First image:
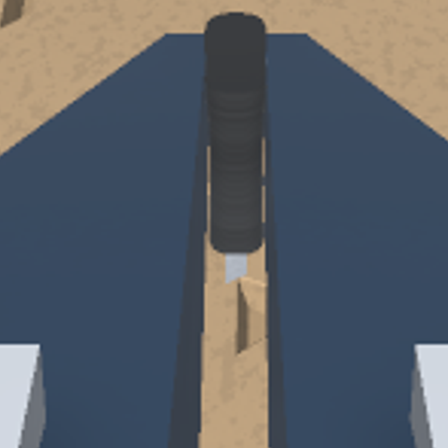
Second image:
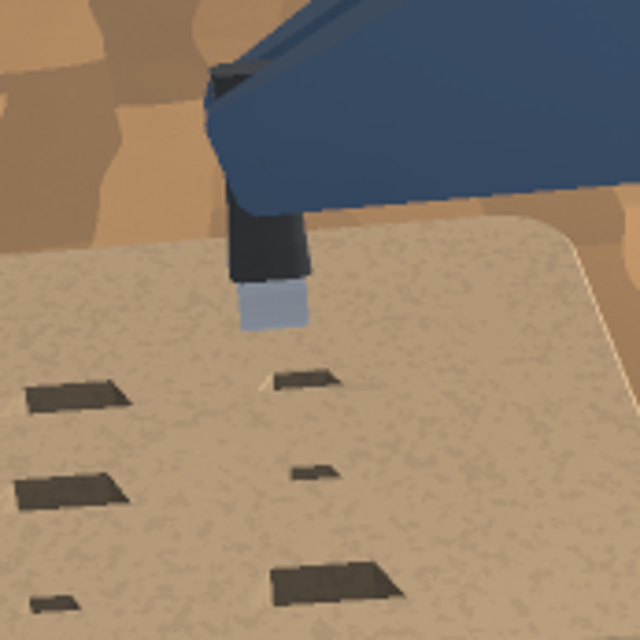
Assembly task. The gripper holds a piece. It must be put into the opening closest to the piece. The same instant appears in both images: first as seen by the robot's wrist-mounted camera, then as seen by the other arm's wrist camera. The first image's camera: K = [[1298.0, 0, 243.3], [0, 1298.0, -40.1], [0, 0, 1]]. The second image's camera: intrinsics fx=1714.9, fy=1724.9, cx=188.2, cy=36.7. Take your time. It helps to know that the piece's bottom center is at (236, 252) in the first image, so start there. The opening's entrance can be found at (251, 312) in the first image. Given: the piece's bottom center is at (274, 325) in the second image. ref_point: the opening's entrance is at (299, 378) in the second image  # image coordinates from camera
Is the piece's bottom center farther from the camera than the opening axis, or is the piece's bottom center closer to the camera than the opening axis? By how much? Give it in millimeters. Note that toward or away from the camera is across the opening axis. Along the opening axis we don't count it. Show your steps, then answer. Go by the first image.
The first image: bottom at (236, 252), opening at (251, 312)
The second image: bottom at (274, 325), opening at (299, 378)
Let g be the gap along the axis, d the offset away from the first image's camera, and s the offset to the right in the first image
s ≈ 0.6 mm
In the first image it looks 5.4 mm out along the axis: 0.55 g + 0.84 d = 5.4
In the second image it looks 5.4 mm out along the axis: 0.8 g - 0.19 d + 0.56 s = 5.4
Solving: g = 6.8 mm, d = 2.0 mm
Answer: Farther, 2.0 mm

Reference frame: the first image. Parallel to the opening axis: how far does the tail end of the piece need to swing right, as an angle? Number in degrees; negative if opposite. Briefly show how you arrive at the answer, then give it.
Bottom at (236, 252)
20 mm back along its center line: (236, 111)
If it were straight, that would be at (188, 115)
The difference has a component of 46.1 px right
At about 12.21 px/mm, that's 46.1 / 12.21 = 3.8 mm
Its tail end leans asin(3.8 / 20) = 11° that way, so its bottom points left
Answer: -11
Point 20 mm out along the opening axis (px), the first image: (205, 185)
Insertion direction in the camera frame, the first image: [0.20, 0.72, 0.67]
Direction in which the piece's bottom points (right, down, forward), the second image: [0.09, 0.97, 0.24]
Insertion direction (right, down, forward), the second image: [0.09, 0.90, 0.42]
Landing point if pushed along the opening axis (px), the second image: (279, 380)
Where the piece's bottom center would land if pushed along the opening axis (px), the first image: (251, 292)

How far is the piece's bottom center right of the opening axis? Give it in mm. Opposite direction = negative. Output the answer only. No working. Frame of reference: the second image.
-2.1
